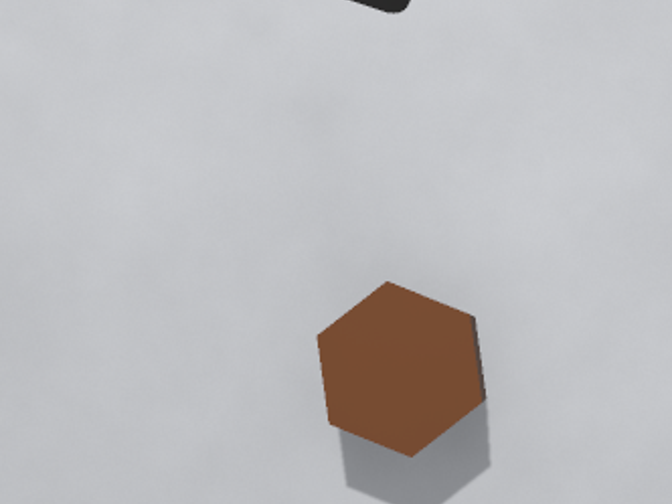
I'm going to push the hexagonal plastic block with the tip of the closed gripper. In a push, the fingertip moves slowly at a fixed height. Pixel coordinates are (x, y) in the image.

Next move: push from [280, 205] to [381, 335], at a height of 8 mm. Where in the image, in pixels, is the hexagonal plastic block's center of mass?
[404, 368]

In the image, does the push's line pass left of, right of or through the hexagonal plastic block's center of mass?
Through it

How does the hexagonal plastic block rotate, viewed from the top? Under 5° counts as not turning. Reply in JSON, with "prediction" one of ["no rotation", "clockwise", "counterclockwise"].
{"prediction": "no rotation"}
